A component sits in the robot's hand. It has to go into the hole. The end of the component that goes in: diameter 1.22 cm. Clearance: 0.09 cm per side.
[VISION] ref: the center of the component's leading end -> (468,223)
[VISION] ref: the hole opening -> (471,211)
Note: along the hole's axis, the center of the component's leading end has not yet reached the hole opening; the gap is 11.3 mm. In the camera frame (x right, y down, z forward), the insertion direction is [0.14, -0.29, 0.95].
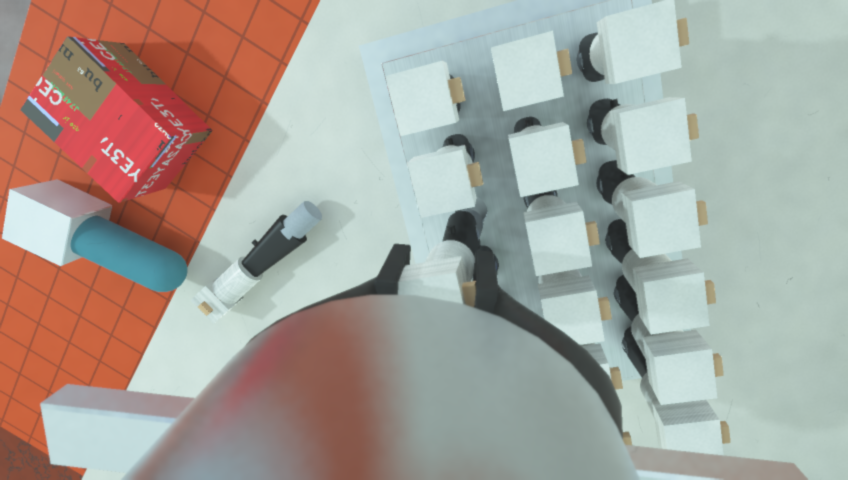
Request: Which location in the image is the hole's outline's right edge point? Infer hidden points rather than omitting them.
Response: (487,212)

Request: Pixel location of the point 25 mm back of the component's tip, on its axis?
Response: (460,241)

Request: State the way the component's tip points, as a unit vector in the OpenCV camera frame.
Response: [0.20, -0.30, 0.93]

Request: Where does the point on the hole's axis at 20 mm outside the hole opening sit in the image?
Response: (468,223)

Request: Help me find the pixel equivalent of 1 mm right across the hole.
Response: 2.3

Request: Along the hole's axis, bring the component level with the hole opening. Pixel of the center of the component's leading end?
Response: (469,216)

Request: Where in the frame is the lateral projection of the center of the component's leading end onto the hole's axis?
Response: (469,218)

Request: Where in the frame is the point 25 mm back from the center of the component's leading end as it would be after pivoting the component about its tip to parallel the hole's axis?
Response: (464,240)

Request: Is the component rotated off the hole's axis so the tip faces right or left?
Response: Right

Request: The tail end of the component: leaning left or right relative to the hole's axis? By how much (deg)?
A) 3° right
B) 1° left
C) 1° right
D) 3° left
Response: D

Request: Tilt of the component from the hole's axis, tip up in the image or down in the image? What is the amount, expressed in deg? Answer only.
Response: 1° up

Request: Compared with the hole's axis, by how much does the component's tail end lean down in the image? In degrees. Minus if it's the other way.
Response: 1

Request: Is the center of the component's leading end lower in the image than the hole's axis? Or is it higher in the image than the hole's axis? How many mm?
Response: 2.3 mm lower

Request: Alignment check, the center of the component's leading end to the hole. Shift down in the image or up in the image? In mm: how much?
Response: 2.3 mm up
